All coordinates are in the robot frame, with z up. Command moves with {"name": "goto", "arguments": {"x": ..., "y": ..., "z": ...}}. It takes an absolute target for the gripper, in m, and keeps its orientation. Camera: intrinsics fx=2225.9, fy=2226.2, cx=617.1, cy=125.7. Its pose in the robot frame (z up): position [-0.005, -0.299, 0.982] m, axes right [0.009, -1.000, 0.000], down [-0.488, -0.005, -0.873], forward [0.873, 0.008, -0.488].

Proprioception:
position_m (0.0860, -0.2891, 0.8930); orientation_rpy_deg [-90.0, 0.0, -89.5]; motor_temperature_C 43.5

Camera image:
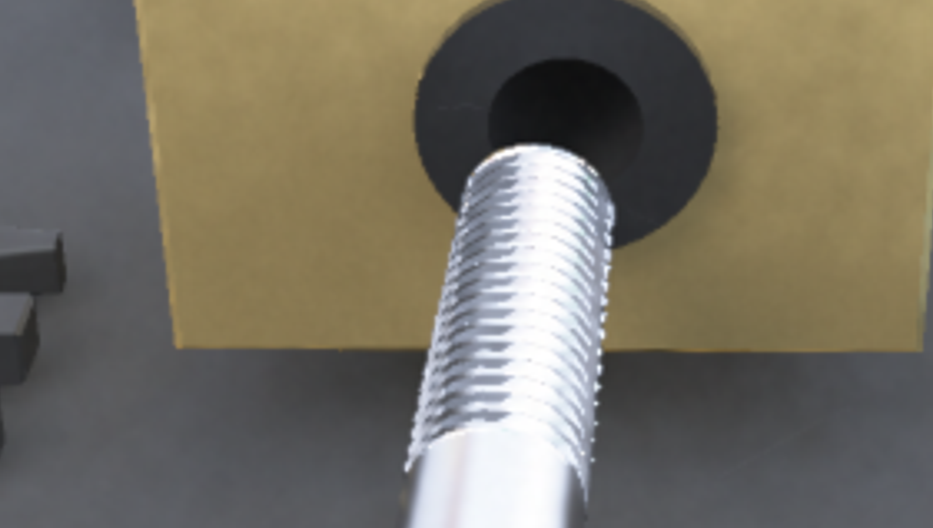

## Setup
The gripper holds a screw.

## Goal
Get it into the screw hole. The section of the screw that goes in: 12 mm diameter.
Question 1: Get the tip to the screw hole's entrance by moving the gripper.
{"name": "goto", "arguments": {"x": 0.0967, "y": -0.2910, "z": 0.8941}}
